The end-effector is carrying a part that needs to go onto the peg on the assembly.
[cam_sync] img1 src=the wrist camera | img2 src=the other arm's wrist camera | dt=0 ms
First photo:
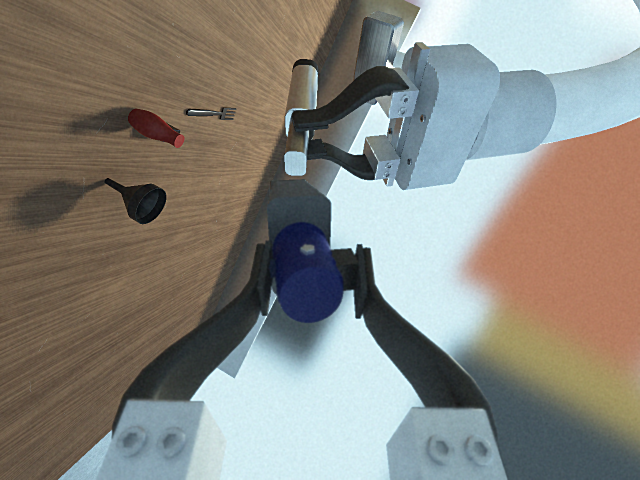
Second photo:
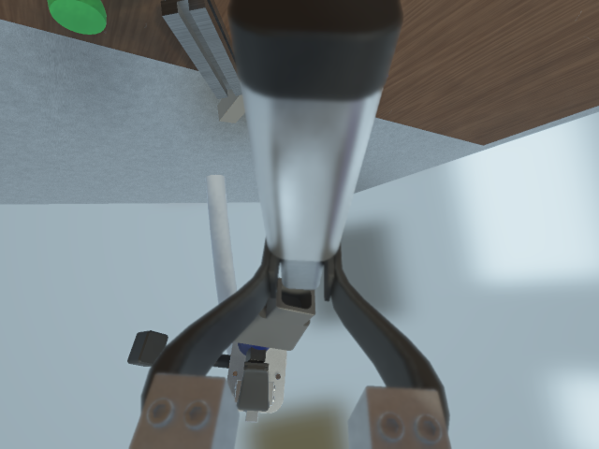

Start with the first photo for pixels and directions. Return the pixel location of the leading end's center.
(288, 201)
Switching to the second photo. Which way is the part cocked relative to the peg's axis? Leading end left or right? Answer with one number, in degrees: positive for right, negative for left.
+23
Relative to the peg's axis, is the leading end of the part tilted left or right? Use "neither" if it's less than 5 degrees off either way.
Right
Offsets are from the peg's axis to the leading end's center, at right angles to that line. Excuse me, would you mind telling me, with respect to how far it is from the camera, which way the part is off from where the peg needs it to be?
Too far from the camera
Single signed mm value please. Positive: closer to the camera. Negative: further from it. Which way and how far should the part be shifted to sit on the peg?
1.1
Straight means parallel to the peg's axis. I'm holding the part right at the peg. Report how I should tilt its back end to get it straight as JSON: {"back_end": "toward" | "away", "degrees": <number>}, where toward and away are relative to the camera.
{"back_end": "away", "degrees": 11}
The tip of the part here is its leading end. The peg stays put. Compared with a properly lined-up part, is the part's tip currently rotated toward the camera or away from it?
The tip is rotated 11° away from the camera.
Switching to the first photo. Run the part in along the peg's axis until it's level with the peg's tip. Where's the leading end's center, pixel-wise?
(293, 161)
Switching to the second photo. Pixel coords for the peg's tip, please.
(301, 275)
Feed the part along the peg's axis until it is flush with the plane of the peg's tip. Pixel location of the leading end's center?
(297, 273)
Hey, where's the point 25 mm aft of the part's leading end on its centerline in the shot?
(280, 312)
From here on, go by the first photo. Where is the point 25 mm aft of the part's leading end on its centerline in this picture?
(293, 220)
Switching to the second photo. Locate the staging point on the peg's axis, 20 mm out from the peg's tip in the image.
(300, 289)
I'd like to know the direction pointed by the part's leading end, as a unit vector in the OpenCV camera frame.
[0.41, -0.59, -0.69]
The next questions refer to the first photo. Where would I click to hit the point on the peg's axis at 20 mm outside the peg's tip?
(292, 185)
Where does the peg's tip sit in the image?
(295, 164)
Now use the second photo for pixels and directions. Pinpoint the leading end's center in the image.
(296, 295)
